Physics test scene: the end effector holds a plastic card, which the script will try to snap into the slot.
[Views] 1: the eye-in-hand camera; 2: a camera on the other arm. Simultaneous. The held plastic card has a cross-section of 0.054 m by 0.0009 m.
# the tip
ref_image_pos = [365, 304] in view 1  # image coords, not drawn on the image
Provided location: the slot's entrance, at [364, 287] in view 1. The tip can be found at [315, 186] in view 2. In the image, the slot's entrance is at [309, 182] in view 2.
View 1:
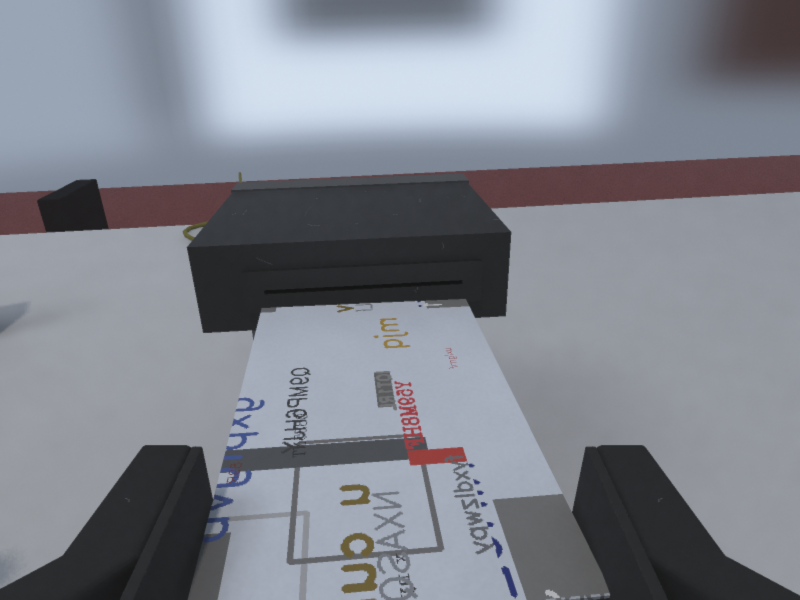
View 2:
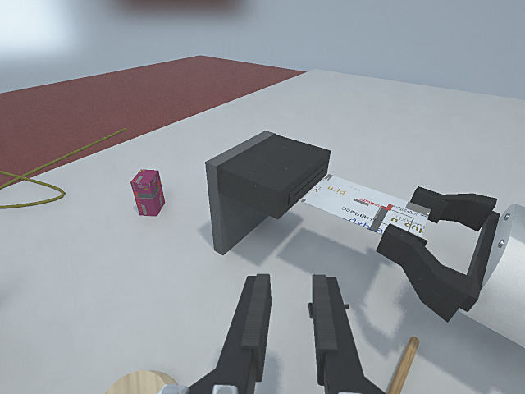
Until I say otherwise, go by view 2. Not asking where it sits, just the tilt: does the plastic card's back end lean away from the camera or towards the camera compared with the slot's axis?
away

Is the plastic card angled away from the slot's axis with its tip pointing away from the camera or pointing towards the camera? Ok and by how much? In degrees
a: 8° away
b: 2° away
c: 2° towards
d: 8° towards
c

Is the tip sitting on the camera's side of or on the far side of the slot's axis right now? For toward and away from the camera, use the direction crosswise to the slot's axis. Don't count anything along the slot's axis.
far side

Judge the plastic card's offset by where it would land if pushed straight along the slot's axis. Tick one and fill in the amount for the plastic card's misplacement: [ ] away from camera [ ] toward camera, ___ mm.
Away from camera, 1.4 mm

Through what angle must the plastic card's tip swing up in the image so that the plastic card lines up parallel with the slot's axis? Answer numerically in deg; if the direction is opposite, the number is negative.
-1

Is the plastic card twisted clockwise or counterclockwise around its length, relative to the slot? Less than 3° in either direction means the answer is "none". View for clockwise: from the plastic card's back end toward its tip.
none

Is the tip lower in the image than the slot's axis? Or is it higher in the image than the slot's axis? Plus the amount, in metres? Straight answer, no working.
0.0020 m lower

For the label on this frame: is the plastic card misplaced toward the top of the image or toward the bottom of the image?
Bottom
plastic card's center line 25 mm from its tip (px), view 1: [371, 354]
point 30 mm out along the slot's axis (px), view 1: [367, 340]
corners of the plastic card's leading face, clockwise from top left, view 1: [267, 307], [460, 298], [460, 301], [267, 310]
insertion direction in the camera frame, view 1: [-0.07, -0.40, 0.91]
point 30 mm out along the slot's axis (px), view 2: [342, 194]
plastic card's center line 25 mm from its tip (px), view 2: [343, 197]
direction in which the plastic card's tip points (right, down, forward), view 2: [-0.83, -0.36, 0.43]
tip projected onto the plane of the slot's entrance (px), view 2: [309, 184]
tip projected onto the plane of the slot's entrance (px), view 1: [364, 295]
